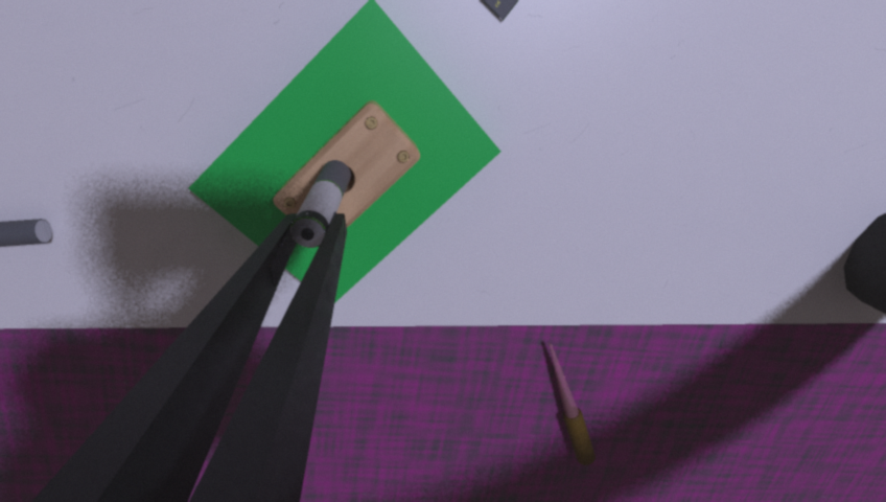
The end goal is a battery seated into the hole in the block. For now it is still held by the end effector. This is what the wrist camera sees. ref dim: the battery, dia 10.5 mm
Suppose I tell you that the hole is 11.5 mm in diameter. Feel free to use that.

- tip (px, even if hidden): (336, 173)
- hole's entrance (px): (339, 179)
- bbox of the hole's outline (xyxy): [324, 164, 354, 193]
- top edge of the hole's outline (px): (338, 163)
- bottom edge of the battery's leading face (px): (338, 185)
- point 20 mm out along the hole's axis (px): (335, 192)
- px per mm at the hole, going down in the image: 2.6

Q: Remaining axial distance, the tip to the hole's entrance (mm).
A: Can't tell exactly from nearly end-on: roughly 0 to 10 mm. A side view would settle it.
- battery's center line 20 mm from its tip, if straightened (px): (331, 186)
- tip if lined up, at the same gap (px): (338, 181)

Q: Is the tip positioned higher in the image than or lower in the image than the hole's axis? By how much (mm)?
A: higher, 3 mm

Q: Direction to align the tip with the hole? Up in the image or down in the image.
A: down

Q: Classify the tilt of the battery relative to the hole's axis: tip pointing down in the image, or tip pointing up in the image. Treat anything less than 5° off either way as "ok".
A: up

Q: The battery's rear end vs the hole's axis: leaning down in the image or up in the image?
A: down

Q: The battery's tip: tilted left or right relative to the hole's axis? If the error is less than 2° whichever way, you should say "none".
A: right

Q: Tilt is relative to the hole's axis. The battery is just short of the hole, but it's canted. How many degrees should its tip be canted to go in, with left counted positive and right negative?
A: +7°

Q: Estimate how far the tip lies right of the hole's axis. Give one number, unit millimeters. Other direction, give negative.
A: 0
